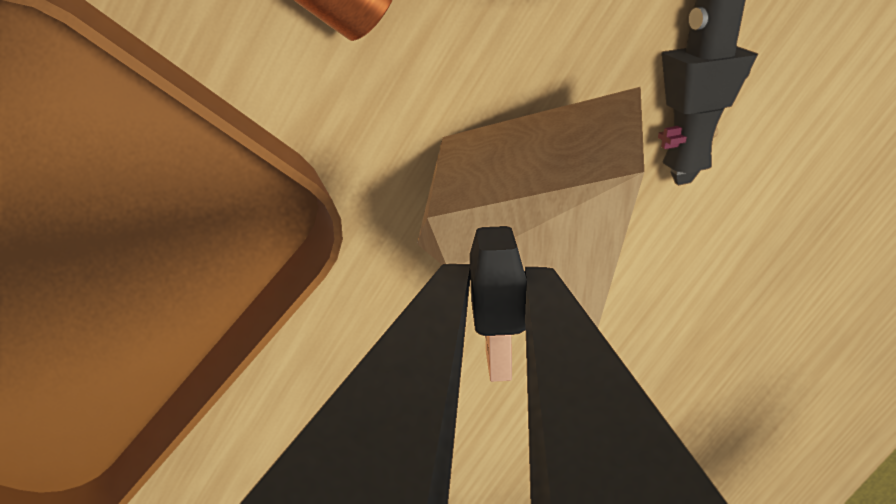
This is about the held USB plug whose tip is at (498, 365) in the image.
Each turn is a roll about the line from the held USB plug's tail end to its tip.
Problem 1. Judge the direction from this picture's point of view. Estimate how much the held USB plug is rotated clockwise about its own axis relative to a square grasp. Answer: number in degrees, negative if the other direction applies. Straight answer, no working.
-6
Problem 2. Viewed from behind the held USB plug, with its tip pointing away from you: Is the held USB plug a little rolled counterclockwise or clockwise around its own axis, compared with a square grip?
counterclockwise
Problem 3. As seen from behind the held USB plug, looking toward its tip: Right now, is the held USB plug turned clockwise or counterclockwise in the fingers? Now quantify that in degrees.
counterclockwise, 6 deg
